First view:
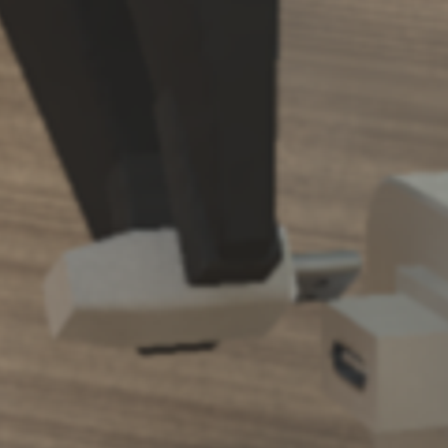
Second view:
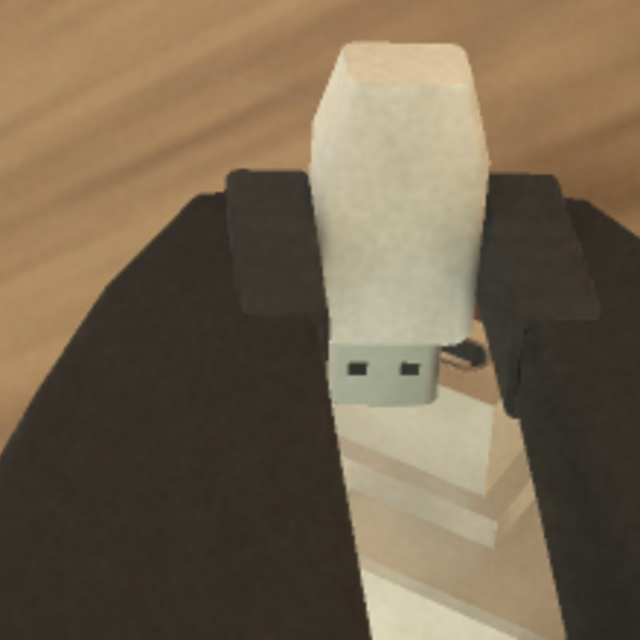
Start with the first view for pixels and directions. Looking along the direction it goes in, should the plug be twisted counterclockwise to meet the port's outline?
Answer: No.
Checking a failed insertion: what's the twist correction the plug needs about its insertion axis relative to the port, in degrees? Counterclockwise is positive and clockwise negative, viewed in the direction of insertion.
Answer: -34°
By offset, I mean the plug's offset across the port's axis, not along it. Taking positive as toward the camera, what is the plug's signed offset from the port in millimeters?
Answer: +2.1 mm
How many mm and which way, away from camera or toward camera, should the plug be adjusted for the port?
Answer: 2.1 mm away from the camera.
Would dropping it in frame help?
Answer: Yes
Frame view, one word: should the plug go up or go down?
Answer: down
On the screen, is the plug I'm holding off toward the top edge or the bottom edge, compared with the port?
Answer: top
